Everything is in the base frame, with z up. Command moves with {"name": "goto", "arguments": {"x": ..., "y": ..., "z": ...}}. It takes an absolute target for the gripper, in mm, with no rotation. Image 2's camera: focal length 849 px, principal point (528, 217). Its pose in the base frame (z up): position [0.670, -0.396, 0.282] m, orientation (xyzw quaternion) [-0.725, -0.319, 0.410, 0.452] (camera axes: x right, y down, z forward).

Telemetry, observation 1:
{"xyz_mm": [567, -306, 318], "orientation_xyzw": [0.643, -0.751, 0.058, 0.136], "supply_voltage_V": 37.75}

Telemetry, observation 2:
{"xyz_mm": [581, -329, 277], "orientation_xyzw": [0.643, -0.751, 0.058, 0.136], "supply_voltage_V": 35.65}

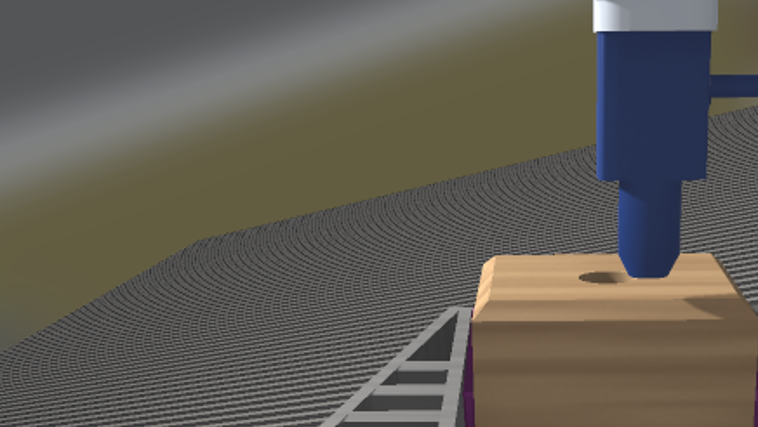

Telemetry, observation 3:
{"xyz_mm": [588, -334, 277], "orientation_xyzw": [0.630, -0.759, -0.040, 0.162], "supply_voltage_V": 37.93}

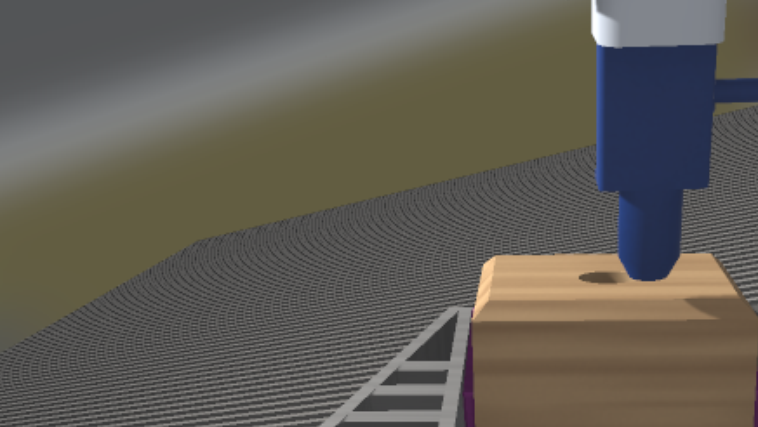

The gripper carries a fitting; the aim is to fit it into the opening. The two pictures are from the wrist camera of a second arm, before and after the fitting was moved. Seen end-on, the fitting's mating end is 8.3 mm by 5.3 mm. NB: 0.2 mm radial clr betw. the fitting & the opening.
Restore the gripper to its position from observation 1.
{"name": "goto", "arguments": {"x": 567, "y": -306, "z": 318}}
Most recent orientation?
[0.630, -0.759, -0.040, 0.162]
